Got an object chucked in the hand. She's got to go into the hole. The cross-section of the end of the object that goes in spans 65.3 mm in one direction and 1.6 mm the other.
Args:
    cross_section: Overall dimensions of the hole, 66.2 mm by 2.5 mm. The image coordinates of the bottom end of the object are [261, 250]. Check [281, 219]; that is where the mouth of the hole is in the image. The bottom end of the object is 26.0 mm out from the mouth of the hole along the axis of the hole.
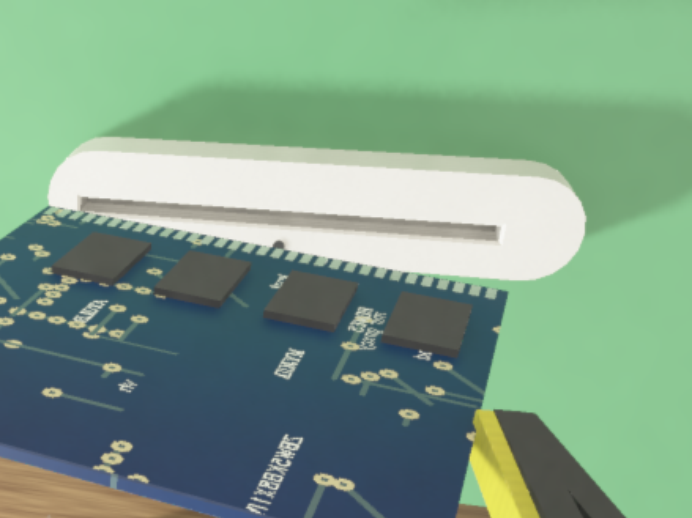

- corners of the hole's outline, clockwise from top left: [82, 197], [499, 226], [496, 242], [82, 212]
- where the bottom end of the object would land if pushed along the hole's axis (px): [273, 200]
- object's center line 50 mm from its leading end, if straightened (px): [226, 397]
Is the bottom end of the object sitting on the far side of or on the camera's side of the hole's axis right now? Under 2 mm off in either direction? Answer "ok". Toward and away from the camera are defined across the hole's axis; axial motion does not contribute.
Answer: camera's side
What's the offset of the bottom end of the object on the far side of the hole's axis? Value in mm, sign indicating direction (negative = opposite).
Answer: -2.7
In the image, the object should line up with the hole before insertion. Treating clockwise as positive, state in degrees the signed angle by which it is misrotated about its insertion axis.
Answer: +3°
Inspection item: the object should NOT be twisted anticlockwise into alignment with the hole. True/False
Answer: False
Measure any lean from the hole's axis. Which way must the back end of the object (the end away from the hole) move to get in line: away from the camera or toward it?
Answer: Toward it
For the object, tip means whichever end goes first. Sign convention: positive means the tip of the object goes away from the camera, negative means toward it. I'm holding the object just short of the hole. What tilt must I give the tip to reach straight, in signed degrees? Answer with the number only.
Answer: 3
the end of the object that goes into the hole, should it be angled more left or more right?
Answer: left
